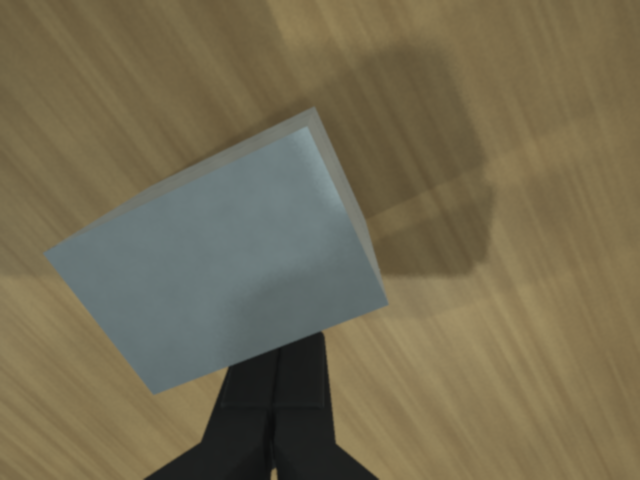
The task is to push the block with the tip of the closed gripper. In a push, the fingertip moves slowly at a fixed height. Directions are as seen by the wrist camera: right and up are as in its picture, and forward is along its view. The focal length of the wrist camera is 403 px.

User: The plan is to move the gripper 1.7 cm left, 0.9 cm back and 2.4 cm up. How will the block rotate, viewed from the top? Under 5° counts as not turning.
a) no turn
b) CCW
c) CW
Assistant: c

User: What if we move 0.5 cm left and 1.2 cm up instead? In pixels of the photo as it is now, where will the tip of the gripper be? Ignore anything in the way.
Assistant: (262, 311)

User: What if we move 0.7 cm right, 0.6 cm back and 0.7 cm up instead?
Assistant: (310, 337)

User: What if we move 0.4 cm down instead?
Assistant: (284, 379)
